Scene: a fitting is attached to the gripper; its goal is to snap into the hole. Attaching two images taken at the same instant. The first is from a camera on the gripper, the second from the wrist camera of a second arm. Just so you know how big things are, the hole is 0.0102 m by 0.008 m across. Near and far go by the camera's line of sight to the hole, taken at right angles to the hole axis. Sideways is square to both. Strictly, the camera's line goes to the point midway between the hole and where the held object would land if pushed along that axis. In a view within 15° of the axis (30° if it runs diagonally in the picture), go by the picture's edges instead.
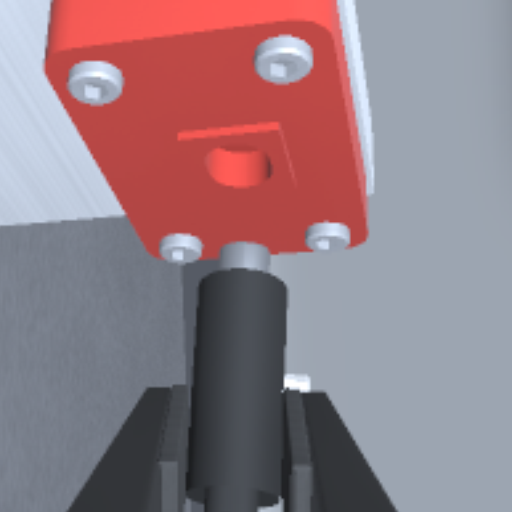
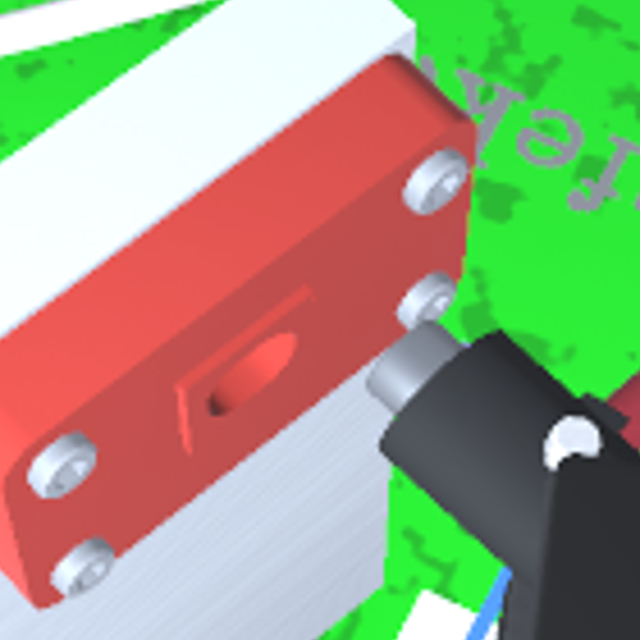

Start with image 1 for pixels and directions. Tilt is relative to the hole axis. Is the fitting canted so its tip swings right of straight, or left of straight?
Right
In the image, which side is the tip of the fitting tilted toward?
Right
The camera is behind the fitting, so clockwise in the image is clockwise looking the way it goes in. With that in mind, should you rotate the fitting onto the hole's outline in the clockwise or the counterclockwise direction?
Rotate it in the counterclockwise direction.
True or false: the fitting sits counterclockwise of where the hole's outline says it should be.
False.
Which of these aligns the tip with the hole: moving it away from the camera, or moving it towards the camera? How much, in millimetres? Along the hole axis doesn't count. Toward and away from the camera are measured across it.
towards, 11.6 mm
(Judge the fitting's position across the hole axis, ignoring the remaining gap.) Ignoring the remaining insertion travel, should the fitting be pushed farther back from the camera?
No.
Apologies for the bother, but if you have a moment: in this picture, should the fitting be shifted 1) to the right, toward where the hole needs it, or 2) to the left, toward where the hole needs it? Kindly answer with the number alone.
2
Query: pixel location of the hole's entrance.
(239, 166)
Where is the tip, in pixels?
(244, 254)
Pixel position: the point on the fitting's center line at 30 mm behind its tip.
(233, 481)
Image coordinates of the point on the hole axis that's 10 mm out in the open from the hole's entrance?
(237, 237)
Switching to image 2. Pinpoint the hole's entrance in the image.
(251, 374)
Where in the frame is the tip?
(399, 353)
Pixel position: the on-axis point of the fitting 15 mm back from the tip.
(524, 465)
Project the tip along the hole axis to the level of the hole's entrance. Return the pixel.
(351, 305)
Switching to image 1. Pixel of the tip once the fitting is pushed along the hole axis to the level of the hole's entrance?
(245, 211)
